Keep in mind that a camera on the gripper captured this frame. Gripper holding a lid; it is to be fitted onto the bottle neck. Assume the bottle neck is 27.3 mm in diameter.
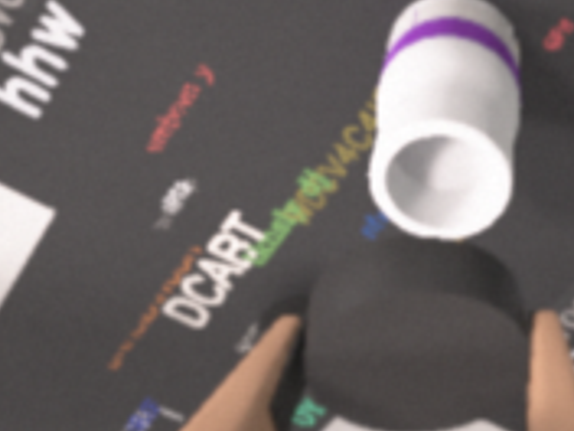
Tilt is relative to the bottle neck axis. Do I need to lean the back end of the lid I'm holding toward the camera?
Yes.

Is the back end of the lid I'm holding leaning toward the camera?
No.

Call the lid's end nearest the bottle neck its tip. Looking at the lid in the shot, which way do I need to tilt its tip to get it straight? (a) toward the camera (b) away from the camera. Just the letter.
b

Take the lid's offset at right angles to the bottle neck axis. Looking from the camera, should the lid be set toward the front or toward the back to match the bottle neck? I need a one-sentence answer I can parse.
It should be set toward the back.

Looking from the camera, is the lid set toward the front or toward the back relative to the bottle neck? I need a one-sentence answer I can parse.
It is set toward the front.

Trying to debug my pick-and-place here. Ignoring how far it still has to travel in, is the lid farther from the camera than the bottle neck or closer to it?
Closer

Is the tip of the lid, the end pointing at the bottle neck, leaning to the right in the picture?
No

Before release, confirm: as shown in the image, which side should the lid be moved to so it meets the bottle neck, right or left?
Right

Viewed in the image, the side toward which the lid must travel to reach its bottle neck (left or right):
Right
